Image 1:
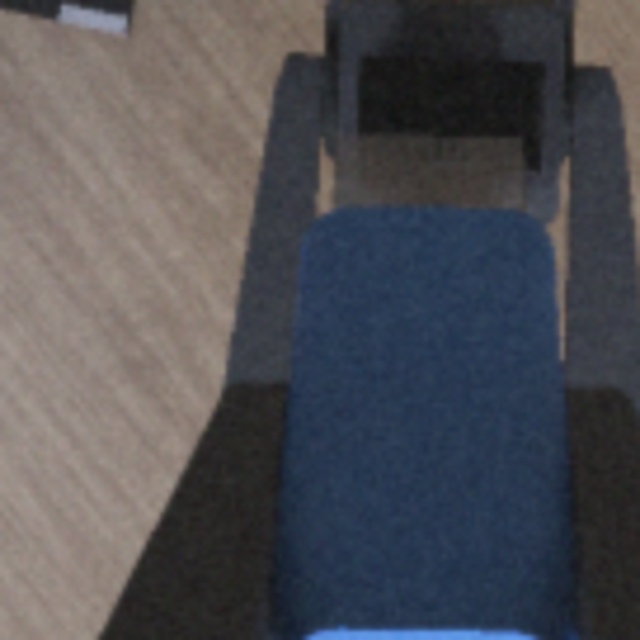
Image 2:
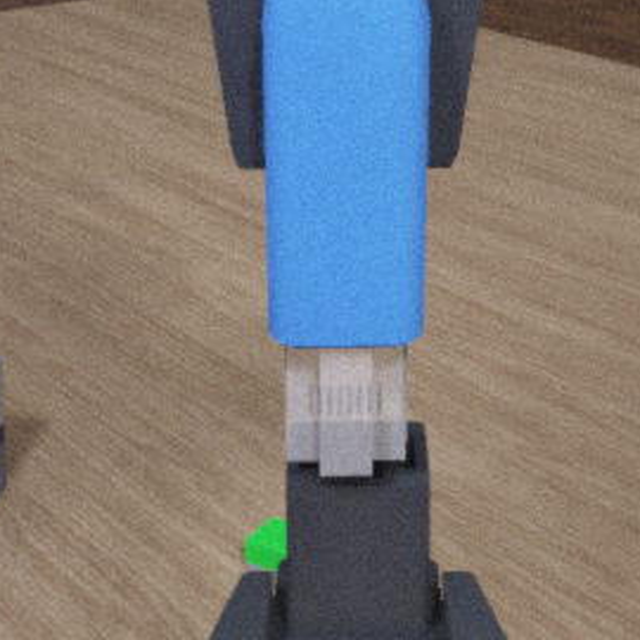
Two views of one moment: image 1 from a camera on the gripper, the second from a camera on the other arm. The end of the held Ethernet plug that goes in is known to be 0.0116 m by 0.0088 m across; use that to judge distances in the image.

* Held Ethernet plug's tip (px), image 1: (429, 183)
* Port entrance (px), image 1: (450, 113)
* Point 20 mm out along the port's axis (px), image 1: (452, 205)
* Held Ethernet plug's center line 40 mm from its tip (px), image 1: (424, 573)
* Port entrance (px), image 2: (357, 452)
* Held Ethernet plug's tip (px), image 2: (345, 440)
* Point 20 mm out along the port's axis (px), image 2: (357, 263)
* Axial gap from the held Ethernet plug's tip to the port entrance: 3.1 mm
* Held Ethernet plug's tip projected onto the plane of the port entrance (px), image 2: (345, 469)
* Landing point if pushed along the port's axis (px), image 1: (429, 170)
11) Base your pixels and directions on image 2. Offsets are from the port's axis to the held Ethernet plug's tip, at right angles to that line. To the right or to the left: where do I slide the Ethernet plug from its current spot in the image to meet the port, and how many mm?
To the right, 1.2 mm
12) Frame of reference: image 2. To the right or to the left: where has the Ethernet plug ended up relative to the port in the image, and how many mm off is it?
To the left, 1.2 mm
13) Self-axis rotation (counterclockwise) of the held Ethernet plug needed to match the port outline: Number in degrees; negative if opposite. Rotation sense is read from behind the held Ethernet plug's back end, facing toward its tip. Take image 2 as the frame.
-1
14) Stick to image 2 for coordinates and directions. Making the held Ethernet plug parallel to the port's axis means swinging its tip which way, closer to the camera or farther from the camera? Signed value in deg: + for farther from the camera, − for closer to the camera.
-11
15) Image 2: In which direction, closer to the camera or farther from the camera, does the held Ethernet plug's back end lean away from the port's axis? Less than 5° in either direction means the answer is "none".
Closer
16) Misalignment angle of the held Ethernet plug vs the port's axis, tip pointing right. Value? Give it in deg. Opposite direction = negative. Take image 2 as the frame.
0
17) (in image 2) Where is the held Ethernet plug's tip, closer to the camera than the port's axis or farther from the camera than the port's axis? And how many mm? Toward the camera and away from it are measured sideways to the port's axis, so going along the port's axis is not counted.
Closer, 3.6 mm
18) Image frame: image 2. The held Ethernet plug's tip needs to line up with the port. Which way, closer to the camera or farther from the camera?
Farther
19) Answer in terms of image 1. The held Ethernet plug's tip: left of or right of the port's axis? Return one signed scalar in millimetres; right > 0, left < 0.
-1.4
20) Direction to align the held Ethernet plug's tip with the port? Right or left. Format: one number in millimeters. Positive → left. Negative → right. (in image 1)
-1.4
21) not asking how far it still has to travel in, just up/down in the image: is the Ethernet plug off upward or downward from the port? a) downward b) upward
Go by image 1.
a
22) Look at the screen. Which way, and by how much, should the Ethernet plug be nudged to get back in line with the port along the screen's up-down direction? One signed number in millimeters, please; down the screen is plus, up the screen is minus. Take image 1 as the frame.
-3.6 mm
